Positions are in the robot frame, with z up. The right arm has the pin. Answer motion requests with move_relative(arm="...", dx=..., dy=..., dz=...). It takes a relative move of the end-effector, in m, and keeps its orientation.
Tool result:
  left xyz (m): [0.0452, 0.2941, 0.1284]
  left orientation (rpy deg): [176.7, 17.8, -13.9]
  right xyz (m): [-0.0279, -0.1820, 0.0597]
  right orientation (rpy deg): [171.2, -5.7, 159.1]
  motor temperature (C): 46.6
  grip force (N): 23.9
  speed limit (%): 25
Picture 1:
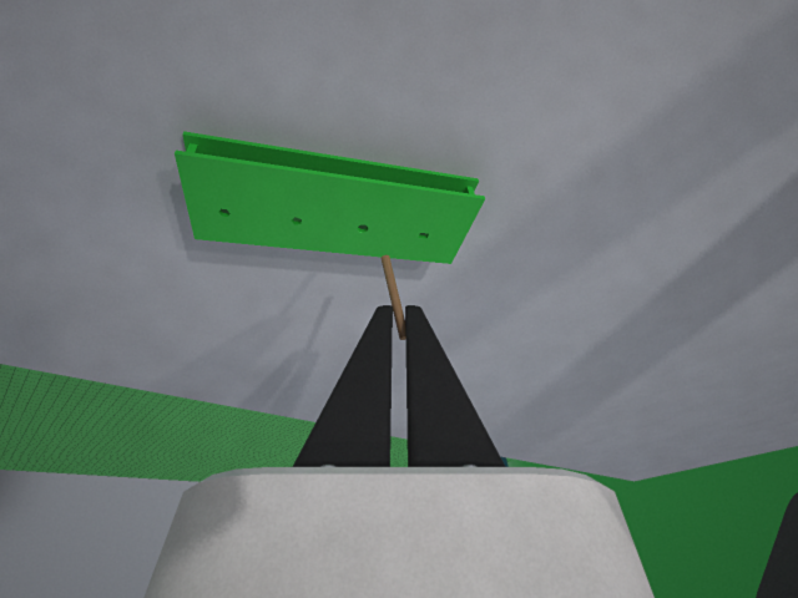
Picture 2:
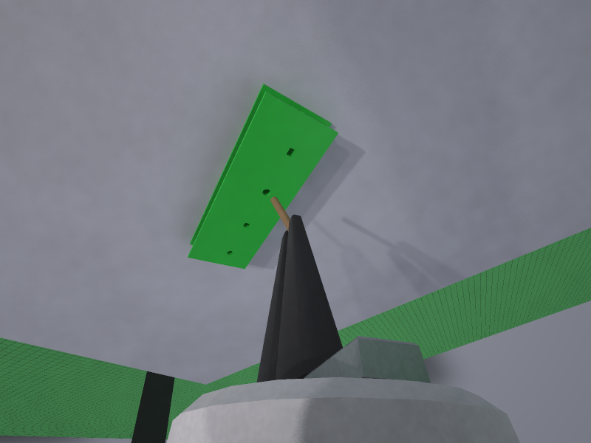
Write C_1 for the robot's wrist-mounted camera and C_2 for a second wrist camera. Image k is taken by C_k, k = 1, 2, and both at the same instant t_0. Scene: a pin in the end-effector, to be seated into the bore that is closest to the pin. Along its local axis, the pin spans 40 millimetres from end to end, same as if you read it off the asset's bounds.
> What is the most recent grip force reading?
23.9 N
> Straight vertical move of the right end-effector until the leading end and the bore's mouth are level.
move_relative(arm="right", dx=0.0000, dy=0.0000, dz=-0.0190)
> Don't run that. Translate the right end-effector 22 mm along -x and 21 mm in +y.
move_relative(arm="right", dx=-0.0220, dy=0.0210, dz=0.0000)
